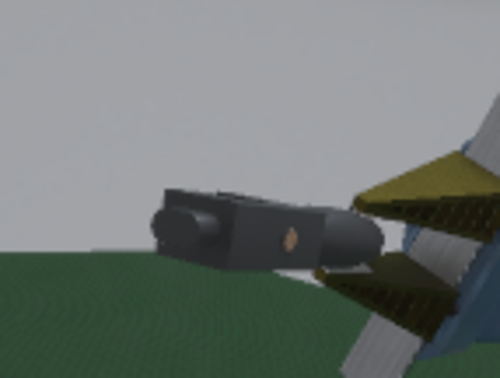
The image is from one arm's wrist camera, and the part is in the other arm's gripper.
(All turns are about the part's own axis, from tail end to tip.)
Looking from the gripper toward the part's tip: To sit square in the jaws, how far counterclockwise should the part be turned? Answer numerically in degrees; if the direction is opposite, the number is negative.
21
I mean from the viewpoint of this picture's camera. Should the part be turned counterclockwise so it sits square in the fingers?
No
